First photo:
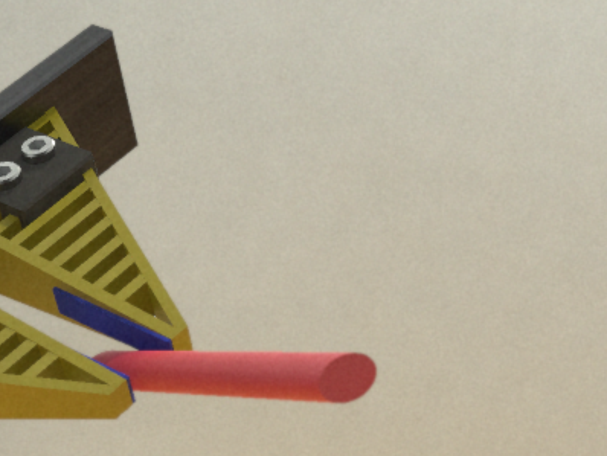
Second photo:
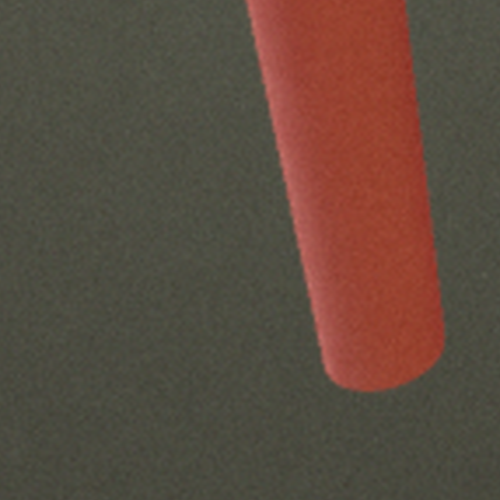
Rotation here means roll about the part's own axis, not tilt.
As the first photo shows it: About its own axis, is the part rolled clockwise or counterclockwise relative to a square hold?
clockwise

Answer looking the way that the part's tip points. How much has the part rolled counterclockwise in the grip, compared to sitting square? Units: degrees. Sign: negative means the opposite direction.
18.2
